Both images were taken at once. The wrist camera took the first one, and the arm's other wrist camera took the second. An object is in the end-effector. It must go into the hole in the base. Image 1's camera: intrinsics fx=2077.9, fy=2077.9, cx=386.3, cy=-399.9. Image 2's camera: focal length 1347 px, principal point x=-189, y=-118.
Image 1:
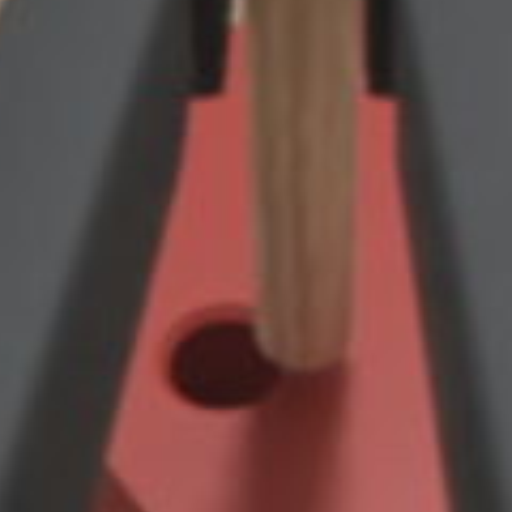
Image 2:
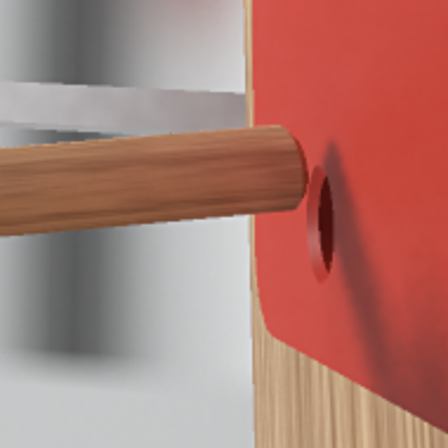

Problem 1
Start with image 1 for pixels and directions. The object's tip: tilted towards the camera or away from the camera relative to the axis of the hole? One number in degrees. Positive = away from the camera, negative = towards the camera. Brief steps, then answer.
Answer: If it were straight, the object would be seen about 43° from end-on
It's seen about 28° from end-on
Its tail end leans 43 - 28 = 15° towards the camera, so its tip points away from the camera
Answer: +15

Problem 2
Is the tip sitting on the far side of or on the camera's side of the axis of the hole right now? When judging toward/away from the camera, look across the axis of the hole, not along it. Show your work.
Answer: Image 1: tip at x=304, y=329, hole at x=224, y=356
Image 2: tip at x=293, y=166, hole at x=319, y=223
Let g be the gap along the axis, d the offset away from image 1's camera, and s the offset to the right in image 1
s ≈ 7.3 mm
In image 1 it looks 1.7 mm out along the axis: 0.67 g + 0.74 d - 0.02 s = 1.7
In image 2 it looks 2.5 mm out along the axis: 0.98 g + 0.18 d - 0.12 s = 2.5
Solving: g = 3.6 mm, d = -0.7 mm
Answer: Camera's side
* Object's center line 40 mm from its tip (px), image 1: x=302, y=72
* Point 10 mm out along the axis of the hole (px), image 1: x=220, y=275
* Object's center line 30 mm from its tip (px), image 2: x=15, y=190
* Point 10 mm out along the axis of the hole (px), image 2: x=223, y=217
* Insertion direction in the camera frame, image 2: [0.99, 0.03, -0.14]
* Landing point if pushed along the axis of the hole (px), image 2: x=328, y=168
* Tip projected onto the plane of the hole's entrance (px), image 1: x=305, y=357

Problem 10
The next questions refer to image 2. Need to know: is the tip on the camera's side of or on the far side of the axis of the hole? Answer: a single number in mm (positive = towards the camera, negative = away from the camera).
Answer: +4.6
